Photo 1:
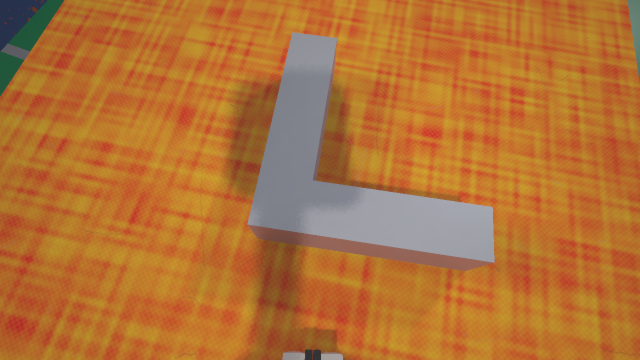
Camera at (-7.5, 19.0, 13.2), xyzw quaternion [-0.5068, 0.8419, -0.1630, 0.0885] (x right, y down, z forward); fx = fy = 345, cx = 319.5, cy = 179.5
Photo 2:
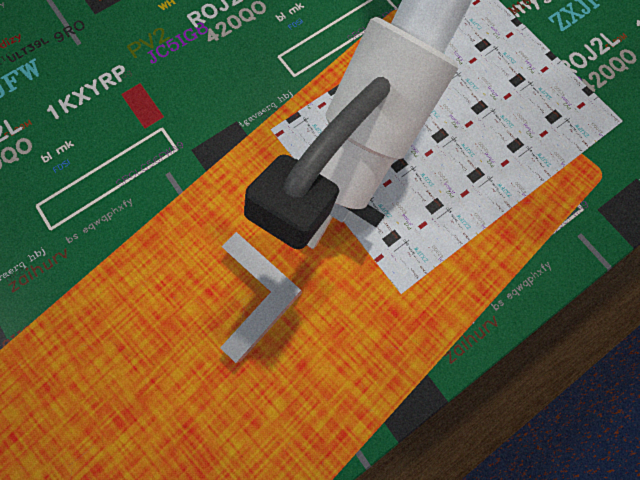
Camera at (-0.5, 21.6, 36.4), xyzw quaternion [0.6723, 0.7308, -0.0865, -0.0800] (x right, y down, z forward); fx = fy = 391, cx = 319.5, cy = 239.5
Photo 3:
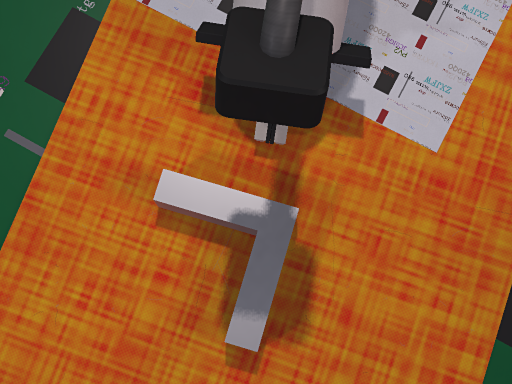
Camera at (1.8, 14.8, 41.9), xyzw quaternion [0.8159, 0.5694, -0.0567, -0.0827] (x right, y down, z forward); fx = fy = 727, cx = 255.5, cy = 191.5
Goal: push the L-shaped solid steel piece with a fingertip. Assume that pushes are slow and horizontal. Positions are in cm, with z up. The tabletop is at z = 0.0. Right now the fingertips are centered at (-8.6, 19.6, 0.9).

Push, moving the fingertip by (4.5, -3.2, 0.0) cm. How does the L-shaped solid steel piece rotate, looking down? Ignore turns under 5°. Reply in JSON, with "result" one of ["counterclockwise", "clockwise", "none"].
{"result": "none"}
